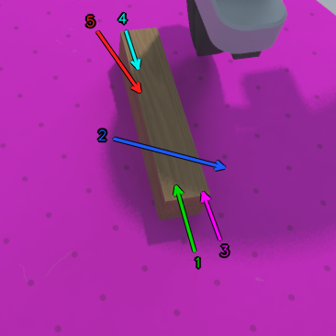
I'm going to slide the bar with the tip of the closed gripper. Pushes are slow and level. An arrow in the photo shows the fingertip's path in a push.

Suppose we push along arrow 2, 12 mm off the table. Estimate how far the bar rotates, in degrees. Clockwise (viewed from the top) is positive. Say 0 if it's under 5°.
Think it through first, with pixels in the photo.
The push goes from (114, 138) to (223, 167).
In the photo, it goes mostly right.
The center of mass is at (157, 116).
The push's line passes below the center of mass.
Pushing right, below the center of mass, turns it counterclockwise.
Answer: -36
